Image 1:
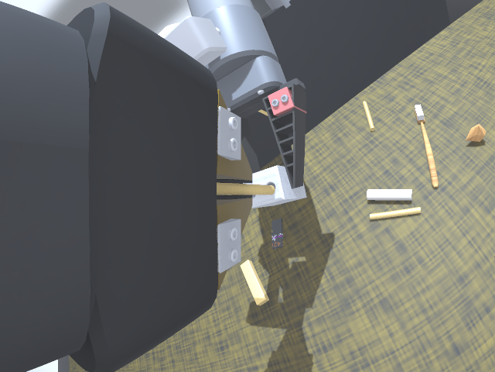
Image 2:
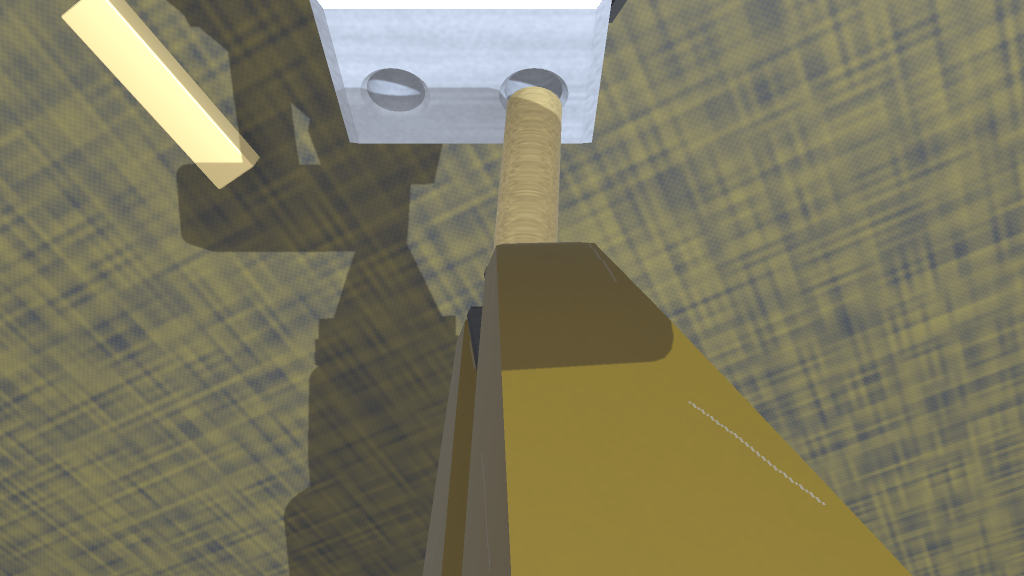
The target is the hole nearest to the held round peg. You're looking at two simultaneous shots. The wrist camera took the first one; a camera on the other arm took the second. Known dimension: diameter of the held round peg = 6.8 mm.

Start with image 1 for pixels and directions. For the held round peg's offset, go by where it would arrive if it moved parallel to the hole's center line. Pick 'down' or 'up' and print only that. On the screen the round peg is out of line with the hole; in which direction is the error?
down
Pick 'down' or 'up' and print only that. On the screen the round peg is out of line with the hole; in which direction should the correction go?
up
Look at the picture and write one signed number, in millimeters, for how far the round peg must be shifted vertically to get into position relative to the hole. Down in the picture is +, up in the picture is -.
-2 mm
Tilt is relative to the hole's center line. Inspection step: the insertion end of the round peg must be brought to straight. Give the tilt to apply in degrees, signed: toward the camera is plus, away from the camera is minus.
-4.0°
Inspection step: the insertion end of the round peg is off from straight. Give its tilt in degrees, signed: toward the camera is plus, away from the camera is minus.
4.0°
